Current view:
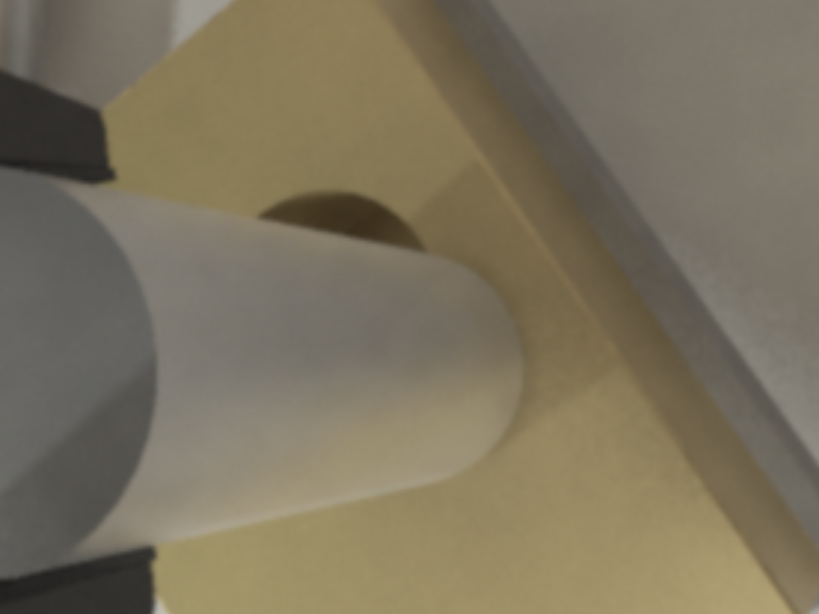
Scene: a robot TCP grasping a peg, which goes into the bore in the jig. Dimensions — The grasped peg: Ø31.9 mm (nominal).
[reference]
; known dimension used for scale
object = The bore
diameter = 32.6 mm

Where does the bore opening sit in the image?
(323, 306)

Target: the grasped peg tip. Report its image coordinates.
(403, 369)

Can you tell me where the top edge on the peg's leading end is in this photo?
(395, 253)

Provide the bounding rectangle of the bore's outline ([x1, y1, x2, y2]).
[215, 190, 438, 421]

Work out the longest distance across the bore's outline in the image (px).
232 px

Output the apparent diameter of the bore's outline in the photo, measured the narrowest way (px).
222 px

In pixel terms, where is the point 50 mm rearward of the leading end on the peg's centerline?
(275, 370)

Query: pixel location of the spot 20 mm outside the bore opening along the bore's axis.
(273, 309)

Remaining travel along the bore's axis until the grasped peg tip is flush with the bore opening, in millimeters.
1.8 mm

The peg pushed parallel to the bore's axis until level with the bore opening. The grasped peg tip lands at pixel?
(407, 368)

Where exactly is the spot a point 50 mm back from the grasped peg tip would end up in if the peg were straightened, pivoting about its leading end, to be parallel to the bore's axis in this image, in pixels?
(276, 390)

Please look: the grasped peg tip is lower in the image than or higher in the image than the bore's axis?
Lower

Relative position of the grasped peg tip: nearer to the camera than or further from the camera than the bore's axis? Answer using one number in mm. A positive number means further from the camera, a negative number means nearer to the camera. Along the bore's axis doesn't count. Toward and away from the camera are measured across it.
-11.1

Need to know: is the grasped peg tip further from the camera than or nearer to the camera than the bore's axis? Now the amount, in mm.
Nearer, 11.1 mm

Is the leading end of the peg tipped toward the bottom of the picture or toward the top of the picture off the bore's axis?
Down

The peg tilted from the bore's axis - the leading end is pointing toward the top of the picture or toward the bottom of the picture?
Down
